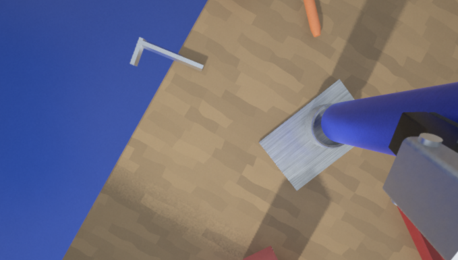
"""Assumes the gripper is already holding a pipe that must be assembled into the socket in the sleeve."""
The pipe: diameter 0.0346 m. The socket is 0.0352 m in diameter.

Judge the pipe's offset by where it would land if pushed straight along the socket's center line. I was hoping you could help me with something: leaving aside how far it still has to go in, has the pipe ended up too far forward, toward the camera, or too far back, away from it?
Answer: back
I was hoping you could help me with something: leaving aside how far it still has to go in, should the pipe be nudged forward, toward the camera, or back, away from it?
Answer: forward
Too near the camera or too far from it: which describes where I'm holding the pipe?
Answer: Too far from it.
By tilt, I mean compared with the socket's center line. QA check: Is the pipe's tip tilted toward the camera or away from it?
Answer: The tip is tilted 4° away from the camera.
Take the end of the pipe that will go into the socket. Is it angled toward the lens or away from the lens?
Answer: Away from the lens
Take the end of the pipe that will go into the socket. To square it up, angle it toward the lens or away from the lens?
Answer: Toward the lens
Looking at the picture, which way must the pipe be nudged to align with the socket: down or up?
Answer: Down
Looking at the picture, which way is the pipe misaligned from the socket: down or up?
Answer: Up
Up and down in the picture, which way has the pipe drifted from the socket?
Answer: Up
